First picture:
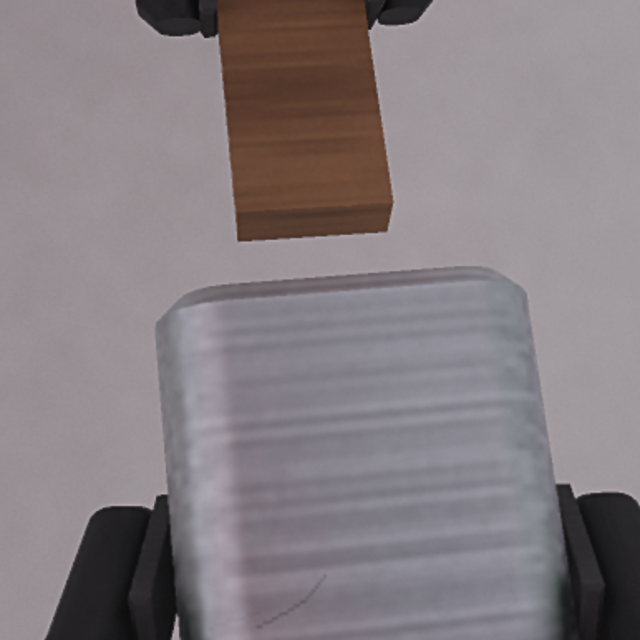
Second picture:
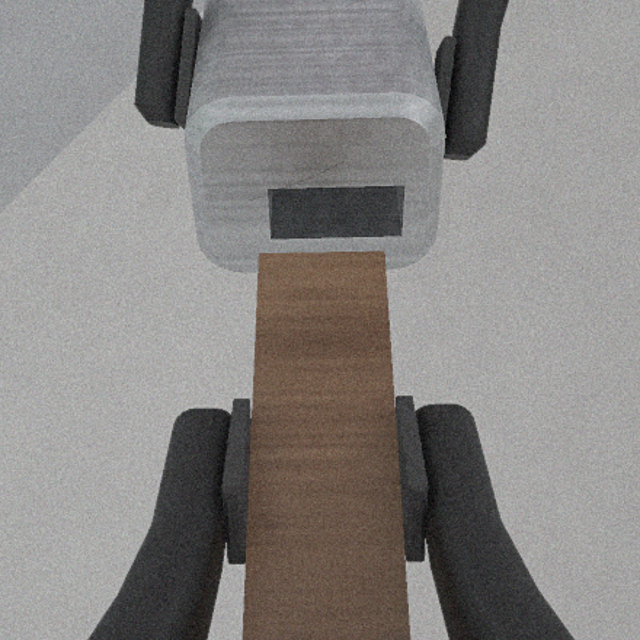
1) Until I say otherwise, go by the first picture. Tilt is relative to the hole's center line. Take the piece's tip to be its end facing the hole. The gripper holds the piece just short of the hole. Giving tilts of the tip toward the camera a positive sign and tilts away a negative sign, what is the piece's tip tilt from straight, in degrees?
+7°
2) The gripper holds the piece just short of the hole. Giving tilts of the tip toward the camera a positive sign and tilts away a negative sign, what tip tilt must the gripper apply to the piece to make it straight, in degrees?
-7°
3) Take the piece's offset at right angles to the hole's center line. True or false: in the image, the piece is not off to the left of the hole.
True
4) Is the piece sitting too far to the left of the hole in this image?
No
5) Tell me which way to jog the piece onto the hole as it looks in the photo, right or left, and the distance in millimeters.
Left, 1.9 millimeters
